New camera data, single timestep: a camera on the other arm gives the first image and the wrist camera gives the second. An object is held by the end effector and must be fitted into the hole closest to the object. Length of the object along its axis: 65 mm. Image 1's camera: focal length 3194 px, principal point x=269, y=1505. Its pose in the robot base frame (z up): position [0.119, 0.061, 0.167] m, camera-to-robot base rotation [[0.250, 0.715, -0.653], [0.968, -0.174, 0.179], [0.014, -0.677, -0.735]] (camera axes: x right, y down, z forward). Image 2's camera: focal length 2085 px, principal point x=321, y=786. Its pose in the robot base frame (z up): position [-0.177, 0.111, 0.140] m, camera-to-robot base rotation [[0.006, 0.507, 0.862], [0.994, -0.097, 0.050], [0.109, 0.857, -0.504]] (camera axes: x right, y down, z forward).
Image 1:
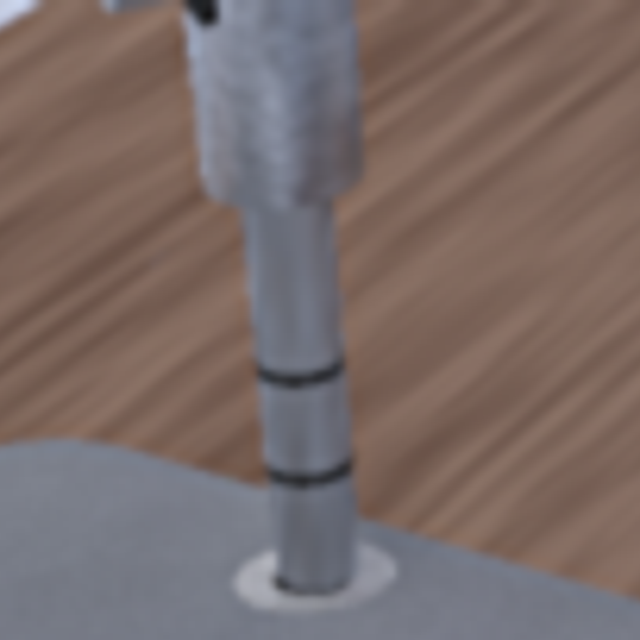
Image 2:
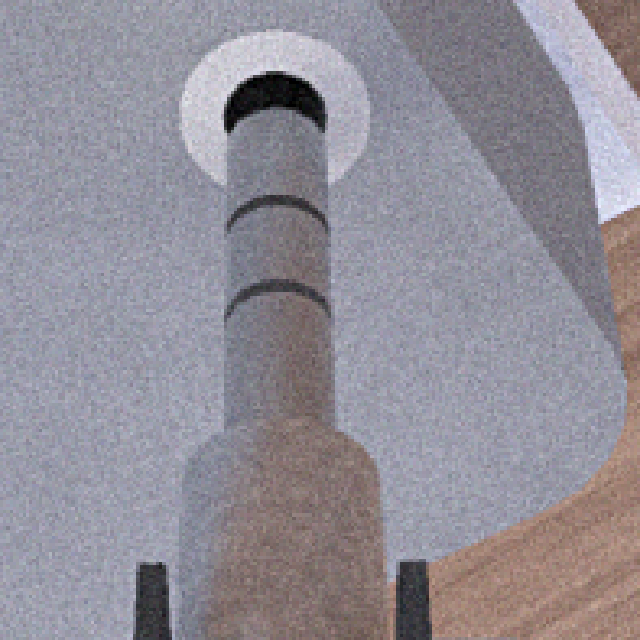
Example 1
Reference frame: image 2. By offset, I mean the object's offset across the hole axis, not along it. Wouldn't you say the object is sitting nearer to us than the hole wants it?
No
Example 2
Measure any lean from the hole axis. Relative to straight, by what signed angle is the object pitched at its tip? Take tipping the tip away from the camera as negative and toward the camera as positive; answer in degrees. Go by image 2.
+3°
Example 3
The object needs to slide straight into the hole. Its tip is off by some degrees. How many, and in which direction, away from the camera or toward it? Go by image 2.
3 degrees, toward the camera.
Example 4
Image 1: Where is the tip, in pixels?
x=320, y=581
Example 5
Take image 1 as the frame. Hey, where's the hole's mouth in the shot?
x=315, y=576
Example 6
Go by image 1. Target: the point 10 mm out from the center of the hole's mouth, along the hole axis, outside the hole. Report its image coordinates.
x=301, y=446
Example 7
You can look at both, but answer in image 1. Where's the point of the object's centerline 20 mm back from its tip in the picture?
x=297, y=319
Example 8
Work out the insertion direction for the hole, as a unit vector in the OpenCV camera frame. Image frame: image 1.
[0.11, 0.75, 0.65]
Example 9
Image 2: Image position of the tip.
x=276, y=141
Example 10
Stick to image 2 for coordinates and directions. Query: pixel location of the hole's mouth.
x=275, y=117
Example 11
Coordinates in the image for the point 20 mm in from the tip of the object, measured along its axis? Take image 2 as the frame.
x=279, y=363
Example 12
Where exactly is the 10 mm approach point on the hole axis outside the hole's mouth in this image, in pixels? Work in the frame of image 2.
x=276, y=215
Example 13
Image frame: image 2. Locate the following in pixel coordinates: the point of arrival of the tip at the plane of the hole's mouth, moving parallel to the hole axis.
x=276, y=139
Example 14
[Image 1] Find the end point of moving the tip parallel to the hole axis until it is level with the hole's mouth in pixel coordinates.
x=320, y=584
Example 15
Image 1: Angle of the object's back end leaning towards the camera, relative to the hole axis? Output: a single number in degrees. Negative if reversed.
3
